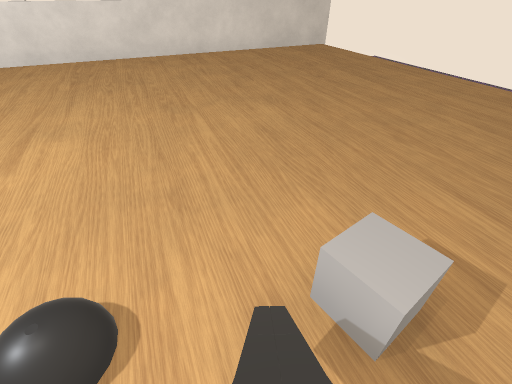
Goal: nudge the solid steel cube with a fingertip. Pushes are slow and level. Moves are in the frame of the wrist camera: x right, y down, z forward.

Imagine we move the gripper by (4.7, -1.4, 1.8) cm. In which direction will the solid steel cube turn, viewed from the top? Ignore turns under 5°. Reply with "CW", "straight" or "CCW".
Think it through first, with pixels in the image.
The push goes from (269, 322) to (365, 276).
In the image, it goes mostly right.
The center of mass is at (373, 280). Projected to the push's height, it's at (378, 270).
The push's line passes through the center of mass.
Pushing right, through the center of mass, slides it with almost no turn.
Answer: straight
